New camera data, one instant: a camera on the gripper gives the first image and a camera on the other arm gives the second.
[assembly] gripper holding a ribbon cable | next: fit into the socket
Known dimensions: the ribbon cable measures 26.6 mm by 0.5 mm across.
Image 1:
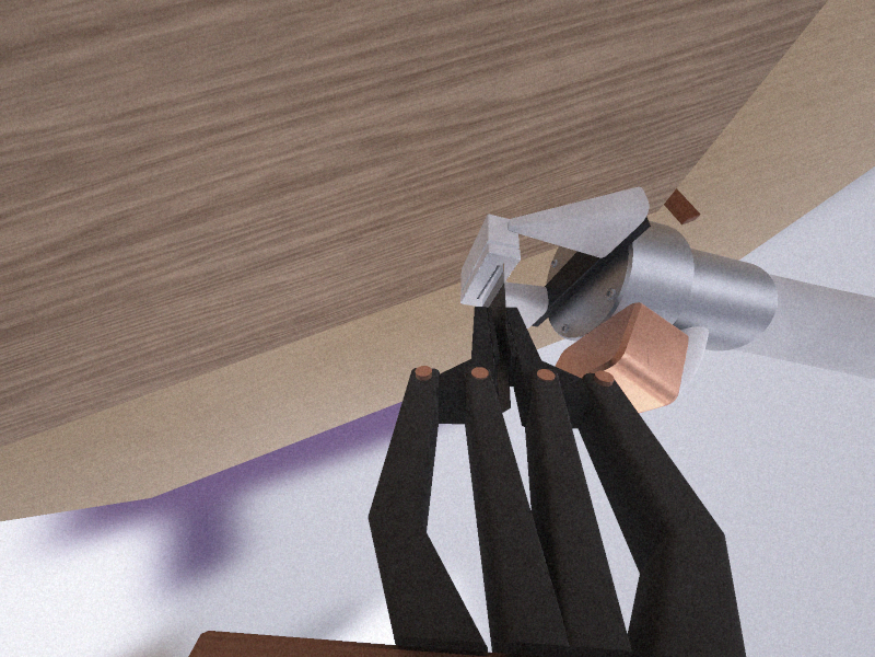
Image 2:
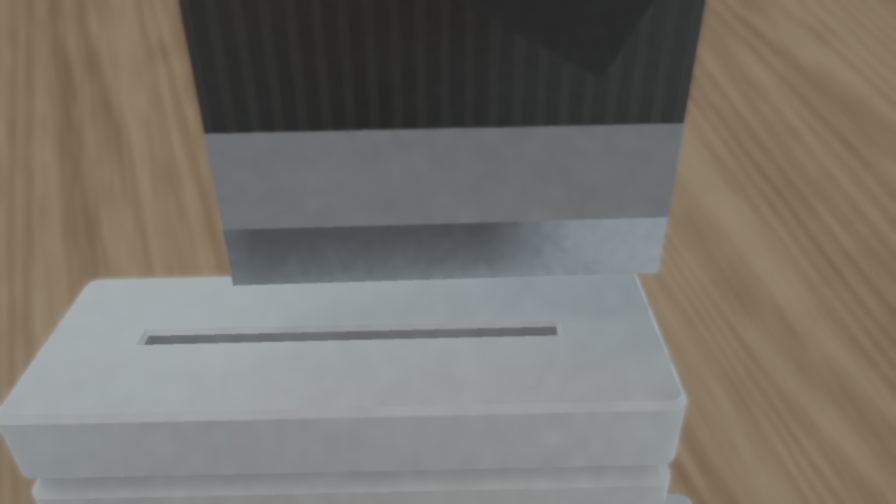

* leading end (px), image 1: [492, 283]
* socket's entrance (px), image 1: [487, 284]
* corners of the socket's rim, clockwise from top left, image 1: [497, 265], [499, 266], [478, 299], [476, 299]
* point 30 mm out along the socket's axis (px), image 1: [488, 342]
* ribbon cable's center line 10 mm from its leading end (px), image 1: [492, 301]
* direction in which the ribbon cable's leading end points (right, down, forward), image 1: [0.06, -0.86, 0.50]
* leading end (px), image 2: [447, 276]
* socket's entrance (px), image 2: [351, 332]
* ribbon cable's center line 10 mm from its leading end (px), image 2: [447, 127]
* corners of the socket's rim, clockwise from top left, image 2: [150, 332], [553, 322], [556, 332], [144, 341]
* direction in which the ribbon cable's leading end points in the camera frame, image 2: [0.00, 0.85, 0.53]
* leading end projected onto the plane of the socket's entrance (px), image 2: [449, 327]
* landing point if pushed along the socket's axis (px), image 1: [491, 275]

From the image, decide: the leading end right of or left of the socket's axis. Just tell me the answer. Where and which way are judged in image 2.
right

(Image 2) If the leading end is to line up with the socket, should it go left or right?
left

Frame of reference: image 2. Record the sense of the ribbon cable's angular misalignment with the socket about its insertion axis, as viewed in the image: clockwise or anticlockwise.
anticlockwise

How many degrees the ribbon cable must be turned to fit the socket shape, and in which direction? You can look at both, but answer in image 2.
2° clockwise

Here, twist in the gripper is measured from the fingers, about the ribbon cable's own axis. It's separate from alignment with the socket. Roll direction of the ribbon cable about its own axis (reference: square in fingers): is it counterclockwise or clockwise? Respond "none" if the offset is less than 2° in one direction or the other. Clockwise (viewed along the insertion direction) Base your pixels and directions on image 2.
clockwise

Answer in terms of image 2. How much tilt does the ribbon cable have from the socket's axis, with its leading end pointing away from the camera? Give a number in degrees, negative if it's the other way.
-1

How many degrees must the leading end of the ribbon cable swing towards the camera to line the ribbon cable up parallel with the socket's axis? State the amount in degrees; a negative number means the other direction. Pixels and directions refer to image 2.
-1

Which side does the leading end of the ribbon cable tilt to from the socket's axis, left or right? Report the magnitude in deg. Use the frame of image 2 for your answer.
1° left

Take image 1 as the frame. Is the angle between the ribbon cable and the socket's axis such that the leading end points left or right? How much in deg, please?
1° right
